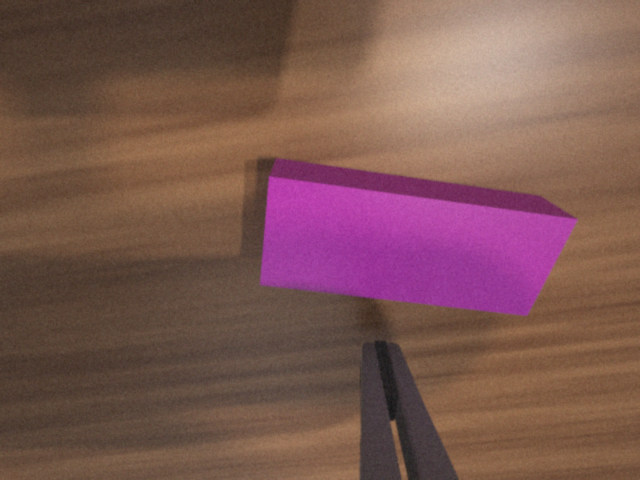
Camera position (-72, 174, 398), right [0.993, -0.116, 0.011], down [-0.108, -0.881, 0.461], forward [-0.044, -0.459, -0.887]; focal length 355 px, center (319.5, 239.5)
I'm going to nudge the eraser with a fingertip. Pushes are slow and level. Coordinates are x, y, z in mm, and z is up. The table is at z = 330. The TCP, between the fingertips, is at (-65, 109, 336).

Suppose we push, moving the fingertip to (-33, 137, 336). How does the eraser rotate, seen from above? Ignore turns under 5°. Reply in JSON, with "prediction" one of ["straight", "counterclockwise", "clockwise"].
{"prediction": "counterclockwise"}

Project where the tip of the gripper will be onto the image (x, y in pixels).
(535, 235)

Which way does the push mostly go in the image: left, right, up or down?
right

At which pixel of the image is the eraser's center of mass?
(404, 238)

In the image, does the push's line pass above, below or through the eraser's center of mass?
Below it
